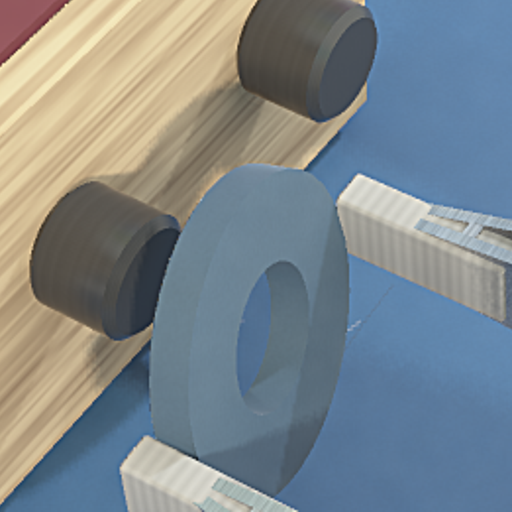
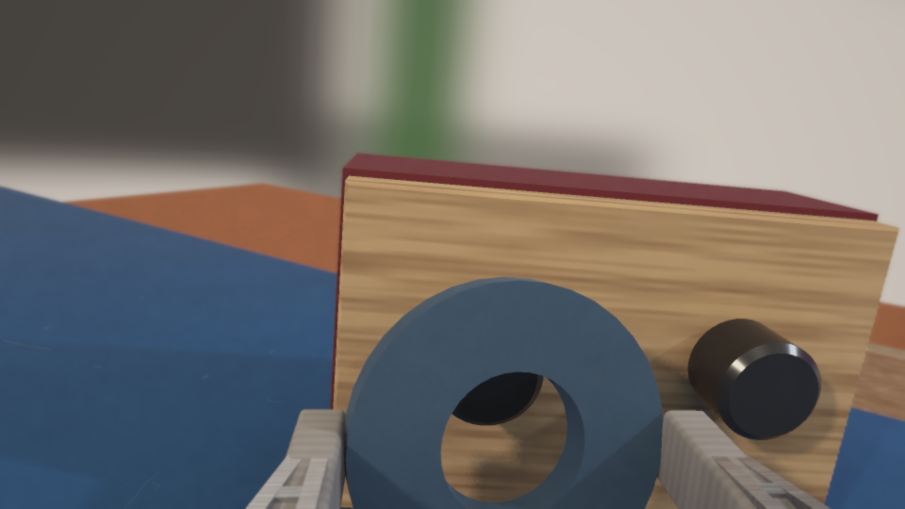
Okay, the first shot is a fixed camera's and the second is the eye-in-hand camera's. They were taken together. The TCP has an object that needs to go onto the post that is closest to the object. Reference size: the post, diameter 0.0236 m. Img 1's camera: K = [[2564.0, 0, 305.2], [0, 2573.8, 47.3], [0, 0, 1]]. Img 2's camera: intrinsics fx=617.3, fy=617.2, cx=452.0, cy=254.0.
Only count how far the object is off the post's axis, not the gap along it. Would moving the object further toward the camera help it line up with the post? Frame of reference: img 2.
Yes

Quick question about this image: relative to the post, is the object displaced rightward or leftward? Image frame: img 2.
It's displaced leftward.

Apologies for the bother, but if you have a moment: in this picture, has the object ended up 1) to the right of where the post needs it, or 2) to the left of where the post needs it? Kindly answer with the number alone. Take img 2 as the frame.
2

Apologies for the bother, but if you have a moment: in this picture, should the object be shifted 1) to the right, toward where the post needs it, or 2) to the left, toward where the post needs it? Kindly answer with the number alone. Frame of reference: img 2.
1

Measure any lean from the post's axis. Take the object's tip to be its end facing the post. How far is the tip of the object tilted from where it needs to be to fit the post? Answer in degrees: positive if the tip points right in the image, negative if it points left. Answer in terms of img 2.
-12.8°

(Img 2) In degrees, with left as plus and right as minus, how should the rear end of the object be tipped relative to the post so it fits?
+12.8°

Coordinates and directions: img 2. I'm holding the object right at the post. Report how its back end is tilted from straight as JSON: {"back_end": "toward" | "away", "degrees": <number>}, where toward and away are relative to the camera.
{"back_end": "toward", "degrees": 7.9}

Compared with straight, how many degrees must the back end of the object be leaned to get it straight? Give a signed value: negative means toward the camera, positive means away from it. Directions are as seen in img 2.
+7.9°
